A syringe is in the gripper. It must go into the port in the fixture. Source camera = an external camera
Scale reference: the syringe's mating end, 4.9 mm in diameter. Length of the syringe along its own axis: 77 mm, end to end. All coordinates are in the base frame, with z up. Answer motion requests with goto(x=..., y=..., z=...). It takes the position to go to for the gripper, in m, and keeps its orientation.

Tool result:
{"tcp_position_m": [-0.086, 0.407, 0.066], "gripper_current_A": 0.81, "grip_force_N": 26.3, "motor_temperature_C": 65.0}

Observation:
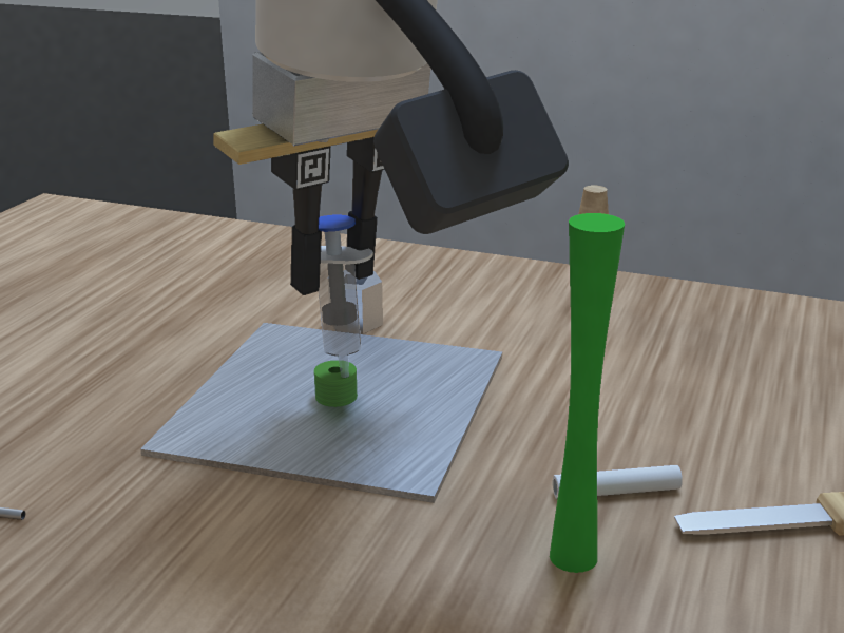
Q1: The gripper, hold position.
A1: goto(x=-0.086, y=0.407, z=0.066)

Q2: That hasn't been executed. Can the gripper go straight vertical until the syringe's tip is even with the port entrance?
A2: goto(x=-0.086, y=0.407, z=0.066)
